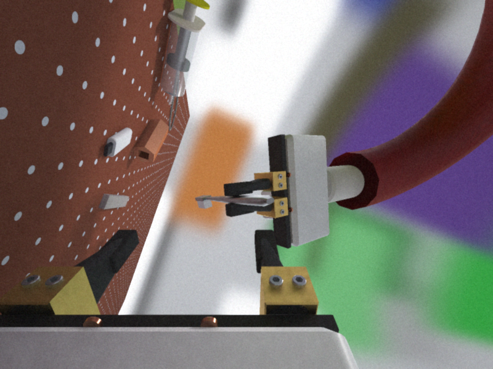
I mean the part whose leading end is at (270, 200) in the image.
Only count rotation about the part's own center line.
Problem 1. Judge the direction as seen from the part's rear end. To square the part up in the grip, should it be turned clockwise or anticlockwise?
anticlockwise

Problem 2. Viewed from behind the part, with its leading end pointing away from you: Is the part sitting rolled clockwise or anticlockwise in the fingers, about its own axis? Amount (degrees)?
clockwise, 9°
